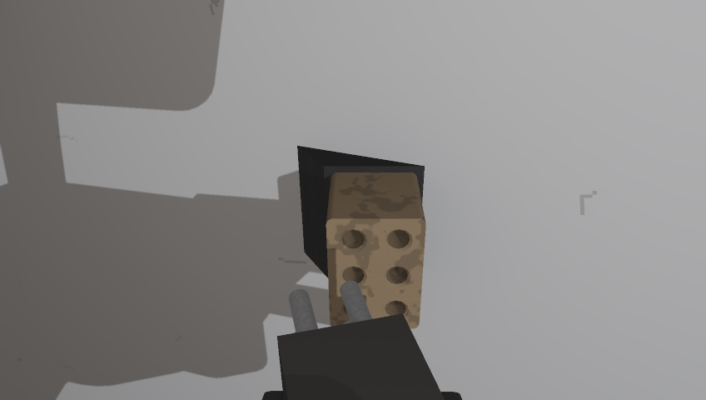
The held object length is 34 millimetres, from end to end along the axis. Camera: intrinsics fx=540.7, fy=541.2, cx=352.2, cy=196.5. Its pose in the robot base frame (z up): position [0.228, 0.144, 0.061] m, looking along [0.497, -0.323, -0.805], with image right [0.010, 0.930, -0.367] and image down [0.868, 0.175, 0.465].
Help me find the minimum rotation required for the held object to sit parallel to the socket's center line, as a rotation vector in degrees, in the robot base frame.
[15, 0, 0]
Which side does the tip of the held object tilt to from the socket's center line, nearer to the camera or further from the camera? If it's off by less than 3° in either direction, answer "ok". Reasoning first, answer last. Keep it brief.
Tip at [326, 331]
10 mm back along its center line: [339, 378]
If it were straight, that would be at [322, 380]
The difference has a component of 0.8 px nearer to the camera
At about 4.78 px/mm, that's 0.8 / 4.78 = 0.2 mm
Its tail end leans asin(0.2 / 10) = 1° that way, so its tip points further from the camera
=> ok
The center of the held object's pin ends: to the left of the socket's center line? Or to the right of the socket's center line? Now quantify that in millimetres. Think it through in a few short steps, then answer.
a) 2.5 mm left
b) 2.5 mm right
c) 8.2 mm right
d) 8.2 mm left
Tip at [326, 331], socket at [375, 277]
Gap along the axis ≈ 13.4 mm
Pushed straight in, it lands at [330, 279]
Its miss has a component of 44.9 px to the left
Scale that way ≈ 5.45 px/mm
Offset = 44.9 / 5.45 = 8.2 mm
=> d
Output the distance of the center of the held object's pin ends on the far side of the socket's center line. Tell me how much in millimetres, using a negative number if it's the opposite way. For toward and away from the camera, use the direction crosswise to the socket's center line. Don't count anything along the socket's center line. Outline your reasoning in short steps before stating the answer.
Tip at [326, 331], socket at [375, 277]
Gap along the axis ≈ 13.4 mm
Pushed straight in, it lands at [330, 279]
Its miss has a component of 3.8 px further from the camera
Scale that way ≈ 4.33 px/mm
Offset = 3.8 / 4.33 = 0.9 mm
=> 0.9
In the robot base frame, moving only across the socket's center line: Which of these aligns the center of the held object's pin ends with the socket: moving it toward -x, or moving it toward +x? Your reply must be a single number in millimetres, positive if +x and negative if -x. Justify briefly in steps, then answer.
Move to the right ≈ 8.2 mm, along [0.03, 0.93, -0.35]
Move further from the camera ≈ -0.9 mm, along [1.00, -0.02, 0.01]
x: 8.2 × 0.03 + -0.9 × 1.0 = -0.7 mm
=> -0.7
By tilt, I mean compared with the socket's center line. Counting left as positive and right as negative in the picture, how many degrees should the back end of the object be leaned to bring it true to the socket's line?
15°
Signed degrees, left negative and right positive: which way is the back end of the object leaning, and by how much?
+15°
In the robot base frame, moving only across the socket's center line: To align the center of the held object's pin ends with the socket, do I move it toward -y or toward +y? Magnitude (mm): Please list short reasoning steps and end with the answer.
Move to the right ≈ 8.2 mm, along [0.03, 0.93, -0.35]
Move further from the camera ≈ -0.9 mm, along [1.00, -0.02, 0.01]
y: 8.2 × 0.93 + -0.9 × -0.02 = 7.6 mm
=> +y, 7.6 mm
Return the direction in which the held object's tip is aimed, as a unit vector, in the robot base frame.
[0.01, -0.58, -0.81]
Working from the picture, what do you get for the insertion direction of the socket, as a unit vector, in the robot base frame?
[0.00, -0.35, -0.93]
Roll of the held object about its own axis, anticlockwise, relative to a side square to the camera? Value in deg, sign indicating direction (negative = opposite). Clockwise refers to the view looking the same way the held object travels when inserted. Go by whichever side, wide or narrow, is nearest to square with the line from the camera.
-10
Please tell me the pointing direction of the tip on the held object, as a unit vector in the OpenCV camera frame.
[-0.24, -0.47, 0.85]
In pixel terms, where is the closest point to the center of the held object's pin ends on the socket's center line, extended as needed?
[377, 328]
